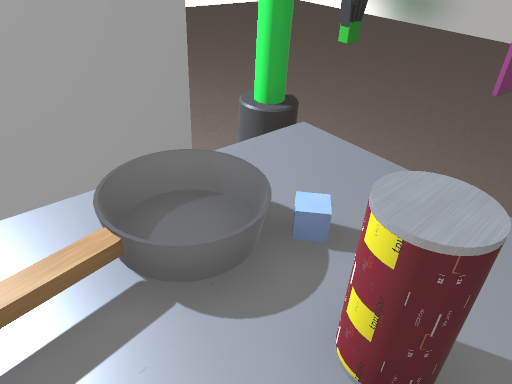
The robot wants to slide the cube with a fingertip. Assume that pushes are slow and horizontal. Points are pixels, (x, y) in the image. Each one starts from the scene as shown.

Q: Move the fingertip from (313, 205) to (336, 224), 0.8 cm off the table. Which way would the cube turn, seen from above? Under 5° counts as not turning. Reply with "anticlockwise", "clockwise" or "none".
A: clockwise

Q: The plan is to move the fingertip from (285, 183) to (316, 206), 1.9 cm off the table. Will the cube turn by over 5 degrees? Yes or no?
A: Yes

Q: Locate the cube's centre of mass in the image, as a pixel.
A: (311, 216)

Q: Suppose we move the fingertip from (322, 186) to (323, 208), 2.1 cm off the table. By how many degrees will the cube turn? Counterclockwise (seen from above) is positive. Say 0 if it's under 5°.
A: -26

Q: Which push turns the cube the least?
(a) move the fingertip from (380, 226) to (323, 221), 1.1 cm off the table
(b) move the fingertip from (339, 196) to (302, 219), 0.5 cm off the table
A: (a)

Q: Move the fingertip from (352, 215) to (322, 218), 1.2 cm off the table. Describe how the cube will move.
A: It slides along with almost no turn.

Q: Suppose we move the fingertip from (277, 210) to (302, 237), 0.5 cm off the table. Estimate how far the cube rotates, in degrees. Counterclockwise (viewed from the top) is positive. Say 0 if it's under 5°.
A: 25

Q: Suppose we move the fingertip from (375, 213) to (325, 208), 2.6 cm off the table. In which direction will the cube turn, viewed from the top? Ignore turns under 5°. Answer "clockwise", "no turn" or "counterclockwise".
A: no turn

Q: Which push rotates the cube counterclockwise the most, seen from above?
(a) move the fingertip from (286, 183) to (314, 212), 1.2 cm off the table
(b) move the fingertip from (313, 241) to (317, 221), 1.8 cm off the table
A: (b)
